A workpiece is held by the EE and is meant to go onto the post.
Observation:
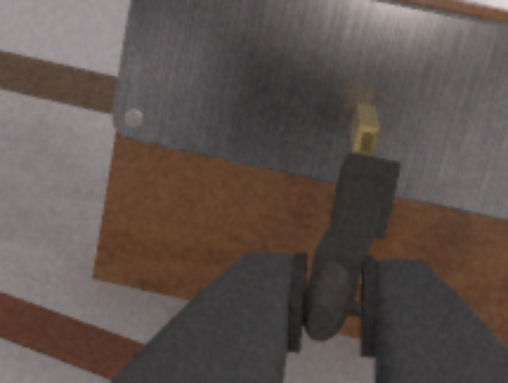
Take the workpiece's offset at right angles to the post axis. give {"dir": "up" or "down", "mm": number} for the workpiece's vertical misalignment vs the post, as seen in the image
{"dir": "down", "mm": 6.0}
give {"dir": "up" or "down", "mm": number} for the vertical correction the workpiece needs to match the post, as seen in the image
{"dir": "up", "mm": 6.0}
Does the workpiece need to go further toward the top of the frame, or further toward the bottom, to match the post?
Further toward the top
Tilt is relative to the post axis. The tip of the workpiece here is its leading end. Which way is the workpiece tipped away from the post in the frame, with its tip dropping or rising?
rising
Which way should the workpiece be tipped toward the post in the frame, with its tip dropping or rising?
dropping
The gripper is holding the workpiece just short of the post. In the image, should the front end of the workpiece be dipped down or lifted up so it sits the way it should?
down
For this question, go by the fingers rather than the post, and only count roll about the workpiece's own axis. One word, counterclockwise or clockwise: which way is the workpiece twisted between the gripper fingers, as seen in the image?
clockwise
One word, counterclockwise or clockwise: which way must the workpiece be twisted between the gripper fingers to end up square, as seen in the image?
counterclockwise
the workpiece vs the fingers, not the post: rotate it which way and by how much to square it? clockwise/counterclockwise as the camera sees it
counterclockwise, 8°
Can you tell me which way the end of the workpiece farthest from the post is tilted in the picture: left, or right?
Left
